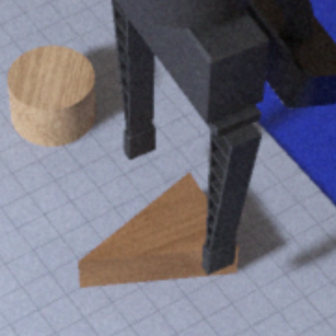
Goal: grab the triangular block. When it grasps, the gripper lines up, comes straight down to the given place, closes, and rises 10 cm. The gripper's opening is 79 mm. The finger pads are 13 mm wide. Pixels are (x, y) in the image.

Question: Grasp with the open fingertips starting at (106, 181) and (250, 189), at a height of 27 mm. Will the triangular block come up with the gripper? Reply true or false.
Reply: false
